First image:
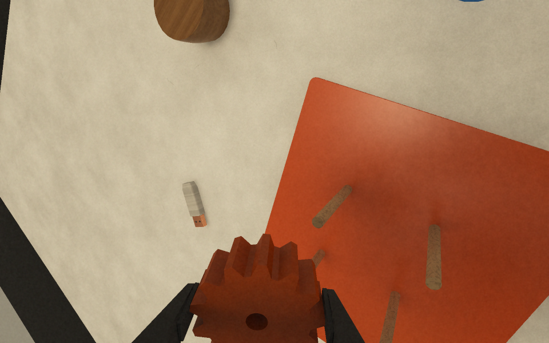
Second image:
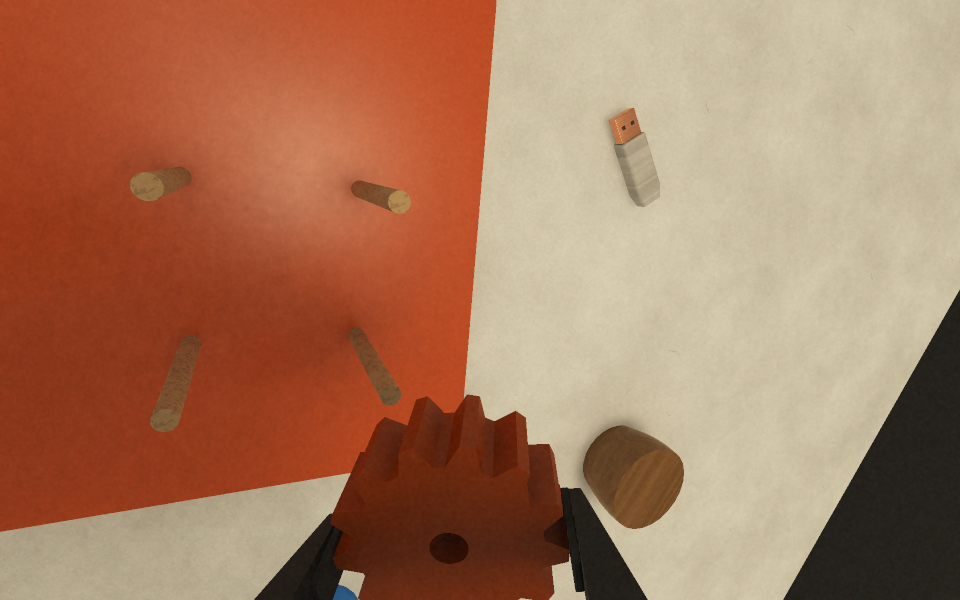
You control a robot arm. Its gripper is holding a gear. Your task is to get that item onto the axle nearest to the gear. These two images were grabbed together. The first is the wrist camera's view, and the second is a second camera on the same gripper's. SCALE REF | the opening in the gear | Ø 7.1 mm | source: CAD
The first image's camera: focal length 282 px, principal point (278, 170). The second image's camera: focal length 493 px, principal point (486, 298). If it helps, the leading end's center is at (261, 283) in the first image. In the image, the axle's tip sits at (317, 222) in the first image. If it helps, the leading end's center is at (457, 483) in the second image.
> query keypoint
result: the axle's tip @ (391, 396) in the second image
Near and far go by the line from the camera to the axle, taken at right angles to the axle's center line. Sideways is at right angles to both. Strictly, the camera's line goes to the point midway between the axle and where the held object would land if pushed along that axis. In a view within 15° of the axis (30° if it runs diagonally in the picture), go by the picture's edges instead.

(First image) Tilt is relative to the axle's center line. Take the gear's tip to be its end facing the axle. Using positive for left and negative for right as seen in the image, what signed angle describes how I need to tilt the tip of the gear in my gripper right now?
-23°
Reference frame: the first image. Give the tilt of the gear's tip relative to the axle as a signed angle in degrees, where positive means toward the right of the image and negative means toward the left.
-23°
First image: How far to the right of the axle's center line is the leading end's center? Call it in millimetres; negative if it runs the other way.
0
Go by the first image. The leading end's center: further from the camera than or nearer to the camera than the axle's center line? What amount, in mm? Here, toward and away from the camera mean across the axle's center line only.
4 mm further
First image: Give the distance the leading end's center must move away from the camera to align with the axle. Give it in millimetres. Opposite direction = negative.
-4
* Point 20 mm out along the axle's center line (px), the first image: (302, 239)
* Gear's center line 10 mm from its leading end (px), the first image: (259, 304)
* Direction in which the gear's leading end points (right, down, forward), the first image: [0.04, -0.32, 0.95]
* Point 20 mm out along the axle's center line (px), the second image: (409, 427)
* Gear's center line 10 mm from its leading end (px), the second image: (453, 518)
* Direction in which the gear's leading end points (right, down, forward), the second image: [0.04, -0.32, 0.95]
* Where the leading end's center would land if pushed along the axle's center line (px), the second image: (396, 384)
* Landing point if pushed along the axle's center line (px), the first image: (312, 227)
